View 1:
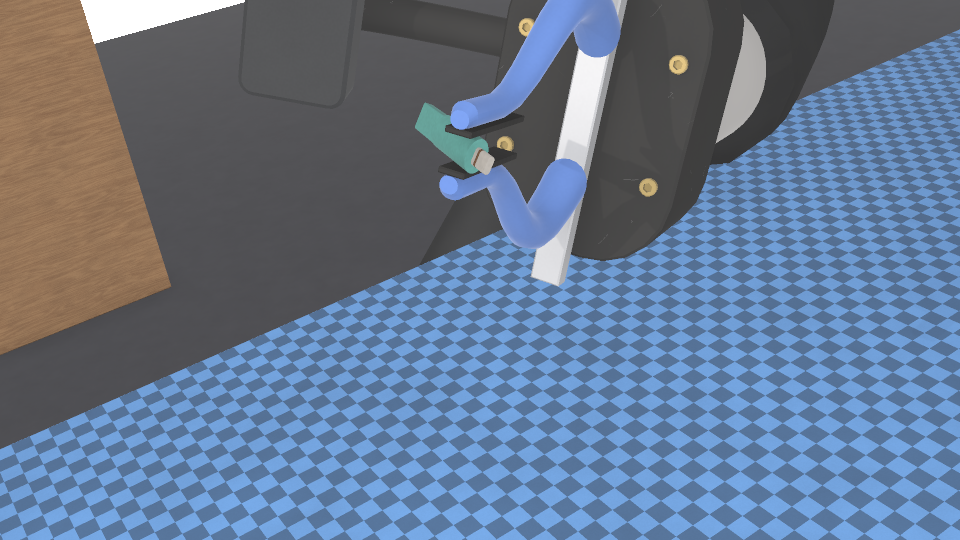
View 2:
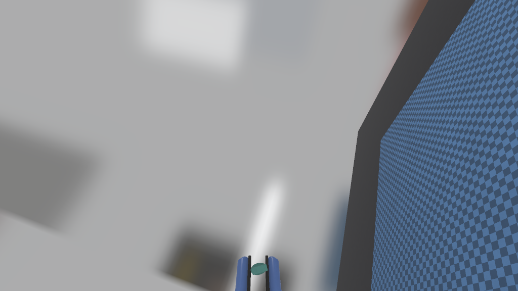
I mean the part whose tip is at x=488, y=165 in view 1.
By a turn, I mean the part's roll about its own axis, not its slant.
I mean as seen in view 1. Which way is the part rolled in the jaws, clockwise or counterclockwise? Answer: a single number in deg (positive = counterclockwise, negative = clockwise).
-14.2
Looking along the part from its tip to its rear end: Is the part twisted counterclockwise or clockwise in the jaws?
Clockwise
